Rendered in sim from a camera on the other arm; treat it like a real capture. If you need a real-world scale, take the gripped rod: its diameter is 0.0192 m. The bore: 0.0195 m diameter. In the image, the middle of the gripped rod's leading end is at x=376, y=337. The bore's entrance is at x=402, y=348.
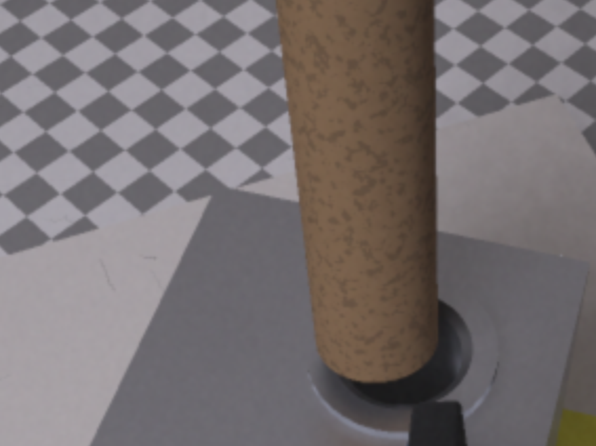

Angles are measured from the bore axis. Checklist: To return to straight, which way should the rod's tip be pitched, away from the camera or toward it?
The tip should be pitched 11° away from the camera.
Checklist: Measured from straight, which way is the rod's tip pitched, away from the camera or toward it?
The tip is pitched 11° toward the camera.
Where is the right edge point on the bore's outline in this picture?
x=462, y=344
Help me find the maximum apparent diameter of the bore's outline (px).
121 px
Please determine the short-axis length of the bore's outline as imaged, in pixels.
101 px
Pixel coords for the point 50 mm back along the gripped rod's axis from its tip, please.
x=359, y=58
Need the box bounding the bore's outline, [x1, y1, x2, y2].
[342, 299, 462, 399]
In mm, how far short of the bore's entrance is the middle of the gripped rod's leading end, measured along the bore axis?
4.4 mm
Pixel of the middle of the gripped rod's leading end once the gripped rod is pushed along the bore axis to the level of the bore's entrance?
x=378, y=352
